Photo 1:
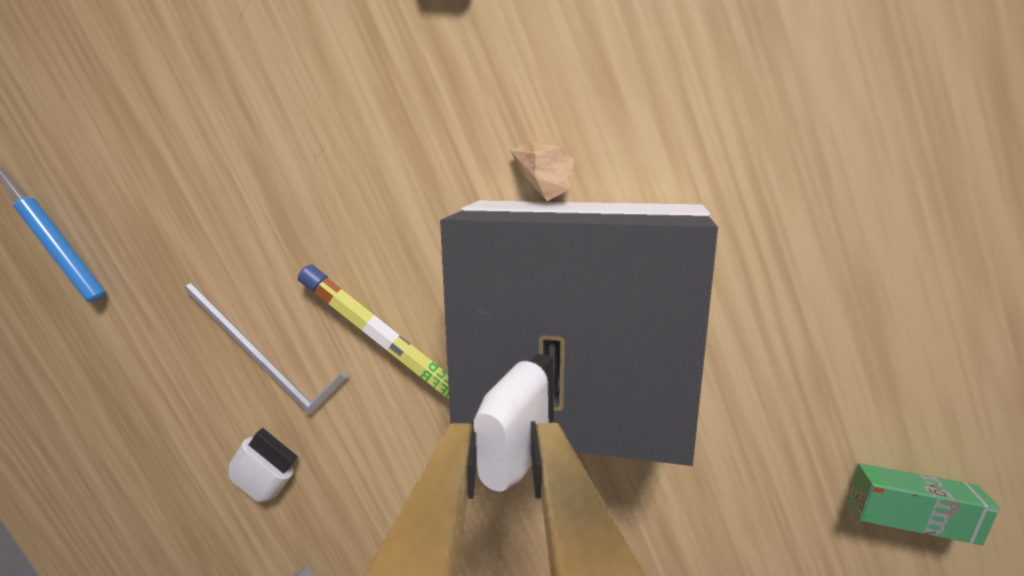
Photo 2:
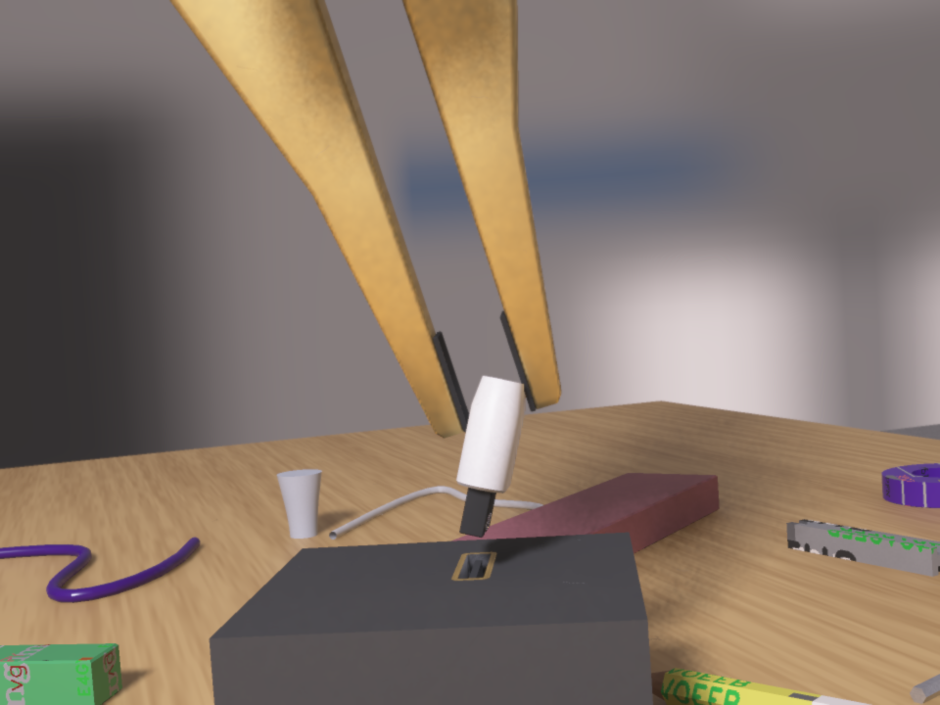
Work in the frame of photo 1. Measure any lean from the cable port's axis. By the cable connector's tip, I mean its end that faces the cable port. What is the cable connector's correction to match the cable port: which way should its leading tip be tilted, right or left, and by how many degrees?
Left, 12 degrees
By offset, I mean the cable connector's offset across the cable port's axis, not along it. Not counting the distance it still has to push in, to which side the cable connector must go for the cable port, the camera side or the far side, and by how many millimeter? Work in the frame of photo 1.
To the camera side, 1.0 mm.
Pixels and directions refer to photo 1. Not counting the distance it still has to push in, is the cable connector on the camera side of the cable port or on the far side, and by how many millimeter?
On the far side, 1.0 mm.
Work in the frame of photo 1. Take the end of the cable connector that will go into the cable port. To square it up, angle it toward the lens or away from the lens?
Away from the lens
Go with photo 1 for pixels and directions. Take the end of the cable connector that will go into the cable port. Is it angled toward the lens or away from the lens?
Toward the lens
